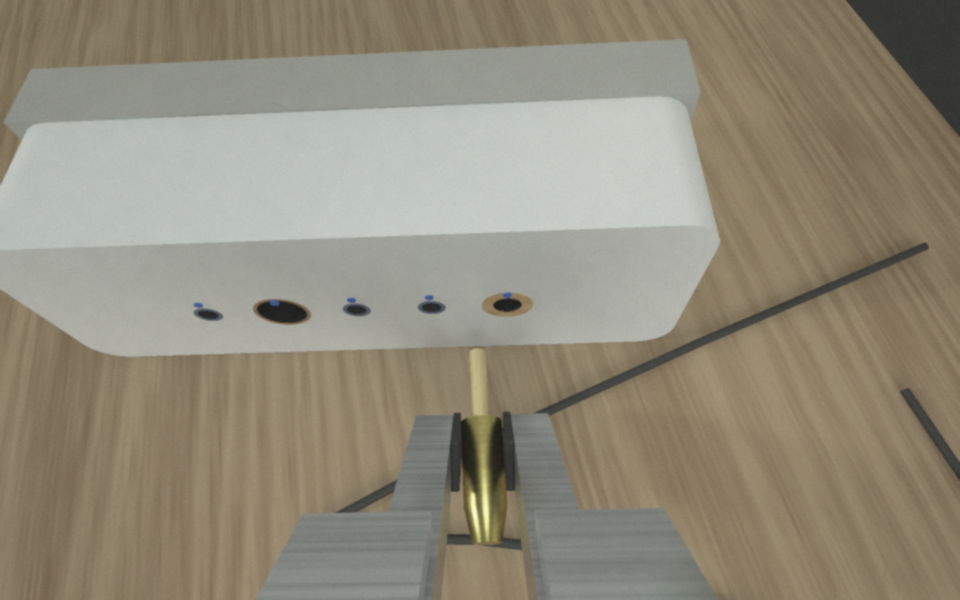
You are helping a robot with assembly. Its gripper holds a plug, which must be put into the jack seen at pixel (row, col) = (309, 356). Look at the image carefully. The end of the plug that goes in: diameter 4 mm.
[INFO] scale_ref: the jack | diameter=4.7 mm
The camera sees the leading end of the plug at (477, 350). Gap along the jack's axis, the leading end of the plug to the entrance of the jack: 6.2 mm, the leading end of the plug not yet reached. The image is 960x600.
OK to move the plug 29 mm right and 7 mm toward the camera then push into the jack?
Not yet. That move goes the wrong way. Tilt the plug's tail end 2° left, pivoting on its leading end. Move the plug 29 mm left and 7 mm toward the camera. Then slide it straight in.
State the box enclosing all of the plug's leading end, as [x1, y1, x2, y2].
[471, 347, 483, 352]
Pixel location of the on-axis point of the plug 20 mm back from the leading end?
(481, 430)
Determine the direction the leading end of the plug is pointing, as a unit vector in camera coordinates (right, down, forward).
[-0.05, -0.87, 0.48]
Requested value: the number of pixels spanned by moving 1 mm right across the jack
4.3
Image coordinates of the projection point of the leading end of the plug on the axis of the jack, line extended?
(354, 333)
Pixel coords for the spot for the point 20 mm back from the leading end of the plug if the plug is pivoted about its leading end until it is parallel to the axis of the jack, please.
(478, 430)
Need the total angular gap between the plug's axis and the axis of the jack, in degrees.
2
